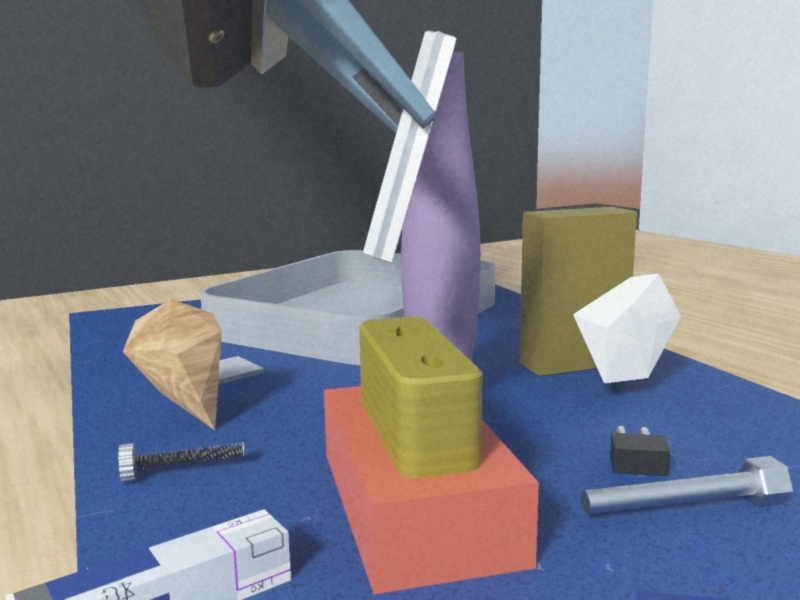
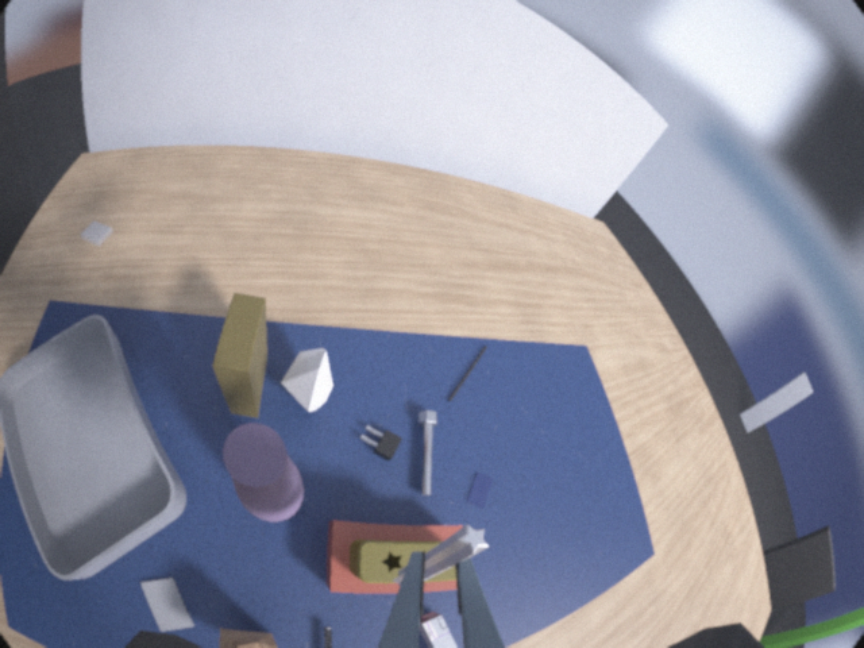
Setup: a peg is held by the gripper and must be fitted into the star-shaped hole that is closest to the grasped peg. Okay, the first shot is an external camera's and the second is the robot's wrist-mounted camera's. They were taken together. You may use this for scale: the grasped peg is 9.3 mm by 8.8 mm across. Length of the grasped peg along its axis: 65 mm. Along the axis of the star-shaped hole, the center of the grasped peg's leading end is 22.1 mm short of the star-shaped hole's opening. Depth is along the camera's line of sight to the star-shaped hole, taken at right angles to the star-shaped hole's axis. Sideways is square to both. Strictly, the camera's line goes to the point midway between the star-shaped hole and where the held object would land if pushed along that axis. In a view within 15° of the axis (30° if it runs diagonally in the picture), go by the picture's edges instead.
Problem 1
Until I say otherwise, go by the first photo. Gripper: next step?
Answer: Swing the peg's tail end 17° left and 4° closer to the camera, pivoting on its tip. Move the peg 7.3 mm right and 0.5 mm closer to the camera. Then push it straight in.
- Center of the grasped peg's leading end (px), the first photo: (378, 258)
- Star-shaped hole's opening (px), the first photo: (404, 331)
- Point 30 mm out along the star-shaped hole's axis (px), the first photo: (403, 231)
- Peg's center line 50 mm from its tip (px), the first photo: (426, 89)
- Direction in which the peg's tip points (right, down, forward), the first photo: [-0.28, 0.95, 0.17]
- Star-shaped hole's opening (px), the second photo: (392, 562)
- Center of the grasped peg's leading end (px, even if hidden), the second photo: (402, 580)
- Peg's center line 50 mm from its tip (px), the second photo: (451, 552)
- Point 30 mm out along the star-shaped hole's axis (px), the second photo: (413, 567)
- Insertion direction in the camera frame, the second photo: [-0.39, 0.56, 0.73]
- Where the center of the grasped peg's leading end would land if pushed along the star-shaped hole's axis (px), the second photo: (388, 575)
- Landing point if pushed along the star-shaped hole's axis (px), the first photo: (380, 331)
